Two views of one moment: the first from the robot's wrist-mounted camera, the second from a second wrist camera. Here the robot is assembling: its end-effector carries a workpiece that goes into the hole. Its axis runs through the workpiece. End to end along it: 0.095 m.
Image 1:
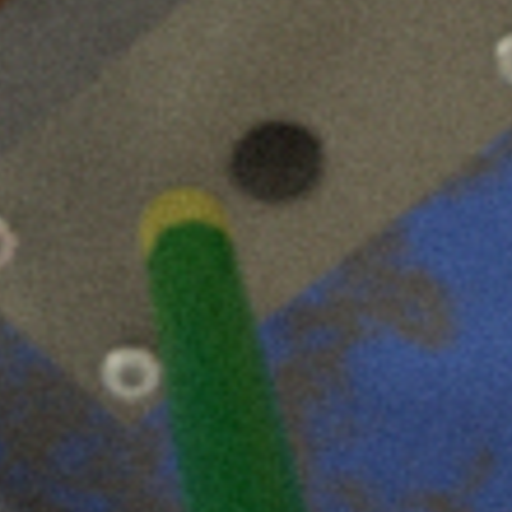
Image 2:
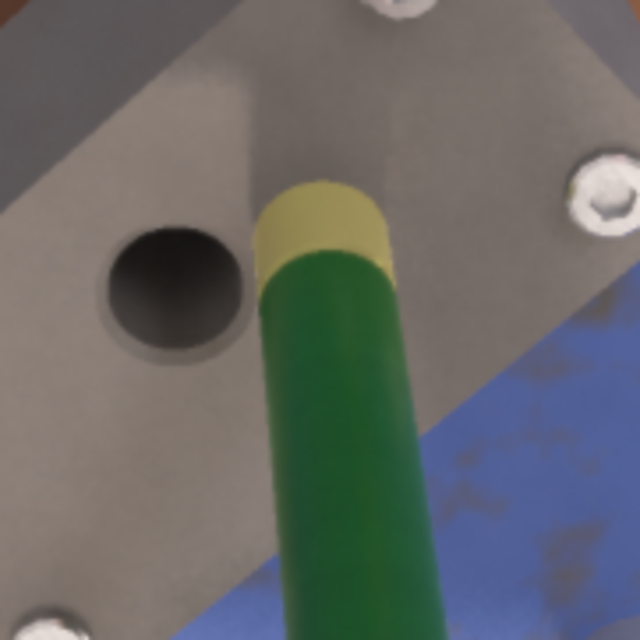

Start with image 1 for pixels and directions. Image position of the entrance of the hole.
(278, 167)
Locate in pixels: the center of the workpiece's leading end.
(184, 227)
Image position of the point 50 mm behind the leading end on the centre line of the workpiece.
(234, 459)
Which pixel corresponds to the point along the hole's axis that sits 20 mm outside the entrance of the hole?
(302, 268)
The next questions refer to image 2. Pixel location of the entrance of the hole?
(175, 294)
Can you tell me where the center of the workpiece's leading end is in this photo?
(319, 231)
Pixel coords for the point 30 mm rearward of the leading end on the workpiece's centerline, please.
(350, 498)
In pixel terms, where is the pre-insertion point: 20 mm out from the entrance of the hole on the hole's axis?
(185, 427)
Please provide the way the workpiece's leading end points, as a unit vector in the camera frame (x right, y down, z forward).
[0.00, -0.53, 0.85]
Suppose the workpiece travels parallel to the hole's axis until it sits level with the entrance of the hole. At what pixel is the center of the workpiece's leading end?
(317, 218)
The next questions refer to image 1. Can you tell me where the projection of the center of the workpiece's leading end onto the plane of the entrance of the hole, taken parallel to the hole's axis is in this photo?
(182, 216)
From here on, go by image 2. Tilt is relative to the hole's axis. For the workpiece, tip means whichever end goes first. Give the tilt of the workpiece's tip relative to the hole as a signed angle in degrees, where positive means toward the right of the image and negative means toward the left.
+2°
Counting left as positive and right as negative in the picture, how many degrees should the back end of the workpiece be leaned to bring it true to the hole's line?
-2°
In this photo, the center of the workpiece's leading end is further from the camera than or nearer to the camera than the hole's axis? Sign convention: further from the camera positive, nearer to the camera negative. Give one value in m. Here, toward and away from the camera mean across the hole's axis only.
-0.0042
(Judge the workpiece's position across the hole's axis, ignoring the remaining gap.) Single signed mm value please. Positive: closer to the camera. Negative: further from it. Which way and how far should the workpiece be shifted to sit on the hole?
-4.2
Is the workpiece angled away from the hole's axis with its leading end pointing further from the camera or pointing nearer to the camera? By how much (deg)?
Nearer, 8°
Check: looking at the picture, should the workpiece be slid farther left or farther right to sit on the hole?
Farther left
